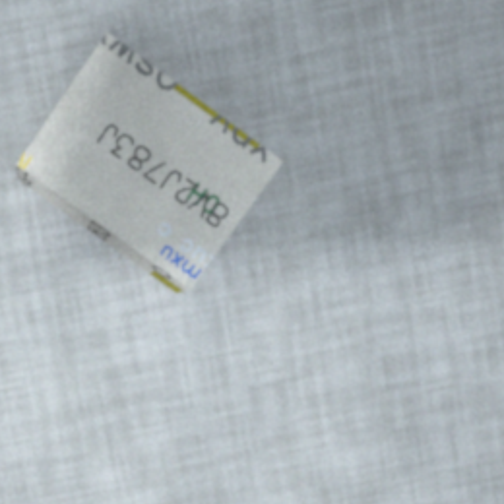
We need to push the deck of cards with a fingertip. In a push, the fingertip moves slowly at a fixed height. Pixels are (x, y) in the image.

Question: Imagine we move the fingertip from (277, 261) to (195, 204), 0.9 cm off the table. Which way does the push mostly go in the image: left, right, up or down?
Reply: left

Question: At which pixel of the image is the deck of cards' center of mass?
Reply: (143, 170)

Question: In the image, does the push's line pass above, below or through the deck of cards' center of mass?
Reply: Through it

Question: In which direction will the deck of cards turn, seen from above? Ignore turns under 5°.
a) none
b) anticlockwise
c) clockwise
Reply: a
